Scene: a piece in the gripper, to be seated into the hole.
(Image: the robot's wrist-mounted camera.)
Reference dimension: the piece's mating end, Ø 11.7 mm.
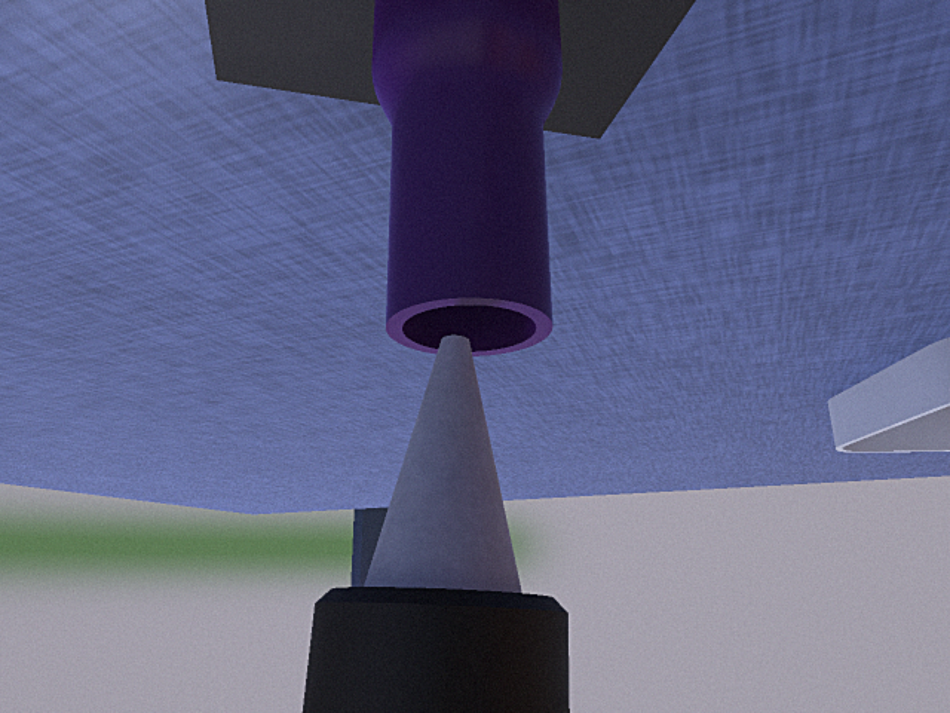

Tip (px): (455, 340)
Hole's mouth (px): (469, 330)
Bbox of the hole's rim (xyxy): [402, 305, 536, 351]
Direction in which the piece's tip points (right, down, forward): [0.04, -0.93, 0.37]
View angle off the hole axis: 70 degrees
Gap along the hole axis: 2.4 mm
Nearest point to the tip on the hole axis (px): (469, 355)
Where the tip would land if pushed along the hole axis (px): (455, 313)

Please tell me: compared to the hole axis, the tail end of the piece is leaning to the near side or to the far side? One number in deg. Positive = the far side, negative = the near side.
-3

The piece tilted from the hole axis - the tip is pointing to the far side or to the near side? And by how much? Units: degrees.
3 degrees to the far side

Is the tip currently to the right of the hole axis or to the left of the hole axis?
Left

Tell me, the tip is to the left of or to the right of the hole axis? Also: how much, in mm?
1.2 mm left

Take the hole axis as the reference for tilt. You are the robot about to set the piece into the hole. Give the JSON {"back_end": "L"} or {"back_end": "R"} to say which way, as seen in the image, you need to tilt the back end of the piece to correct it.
{"back_end": "R"}

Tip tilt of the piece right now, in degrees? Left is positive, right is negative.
-3°

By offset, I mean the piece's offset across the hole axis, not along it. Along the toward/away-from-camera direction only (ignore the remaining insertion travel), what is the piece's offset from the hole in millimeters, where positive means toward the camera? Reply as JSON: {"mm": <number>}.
{"mm": 4.1}
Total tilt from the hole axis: 4 degrees
